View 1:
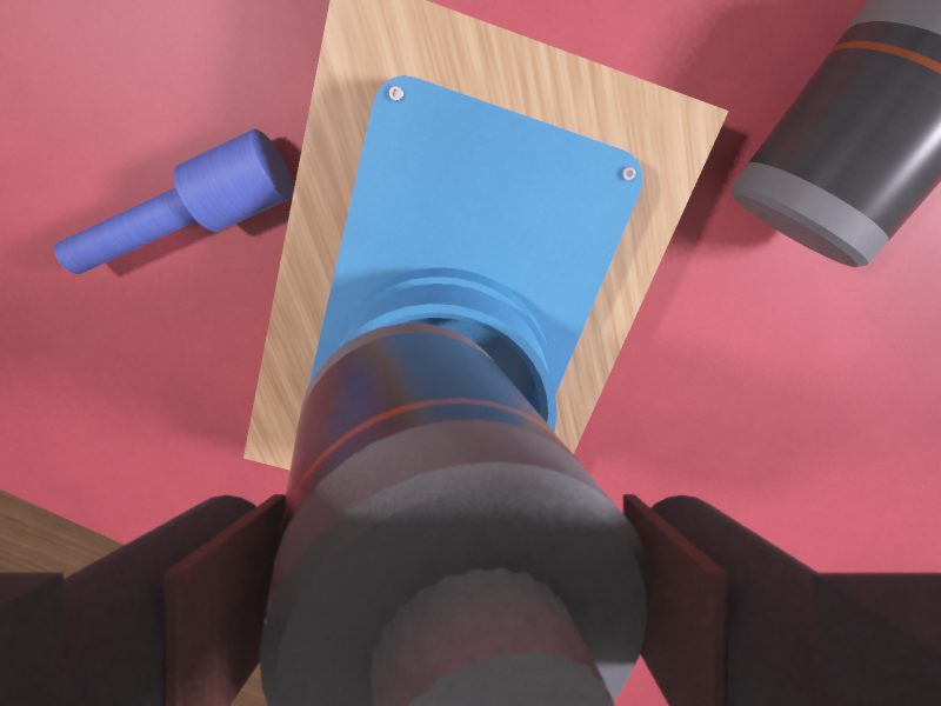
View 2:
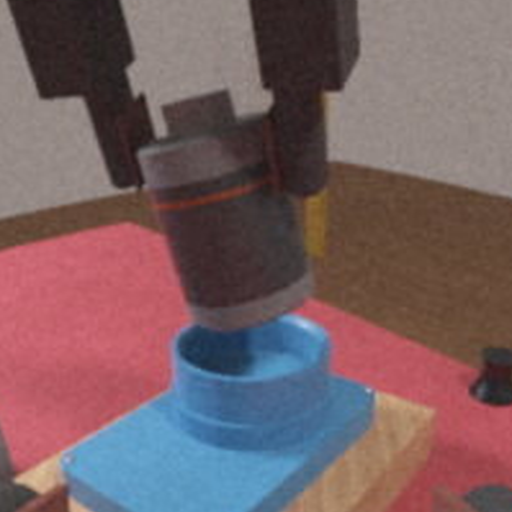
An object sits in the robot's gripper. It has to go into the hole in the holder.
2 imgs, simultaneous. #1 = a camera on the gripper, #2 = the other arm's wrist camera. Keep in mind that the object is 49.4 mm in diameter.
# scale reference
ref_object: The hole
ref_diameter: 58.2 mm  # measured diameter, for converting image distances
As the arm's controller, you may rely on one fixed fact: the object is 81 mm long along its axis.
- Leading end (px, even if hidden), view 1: [408, 422]
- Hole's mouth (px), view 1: [437, 417]
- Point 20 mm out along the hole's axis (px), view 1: [433, 457]
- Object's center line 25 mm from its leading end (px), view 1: [423, 474]
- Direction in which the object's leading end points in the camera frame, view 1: [-0.22, -0.29, 0.93]
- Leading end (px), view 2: [252, 302]
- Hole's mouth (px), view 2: [251, 341]
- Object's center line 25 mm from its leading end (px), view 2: [235, 242]
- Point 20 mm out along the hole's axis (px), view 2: [250, 297]
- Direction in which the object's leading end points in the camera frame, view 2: [0.25, 0.87, 0.43]
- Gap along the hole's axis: 23 mm
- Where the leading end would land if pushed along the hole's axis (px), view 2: [254, 355]
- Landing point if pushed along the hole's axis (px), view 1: [417, 381]
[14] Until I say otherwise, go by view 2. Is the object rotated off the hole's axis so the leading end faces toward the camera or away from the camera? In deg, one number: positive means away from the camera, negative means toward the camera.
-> 0
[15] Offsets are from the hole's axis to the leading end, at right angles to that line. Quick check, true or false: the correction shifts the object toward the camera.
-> False
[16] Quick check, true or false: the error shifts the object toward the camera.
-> True
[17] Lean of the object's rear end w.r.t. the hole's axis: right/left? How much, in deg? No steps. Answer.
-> Left, 14°
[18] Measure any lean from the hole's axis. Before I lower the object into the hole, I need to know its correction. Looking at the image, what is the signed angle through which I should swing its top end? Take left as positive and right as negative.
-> -14°
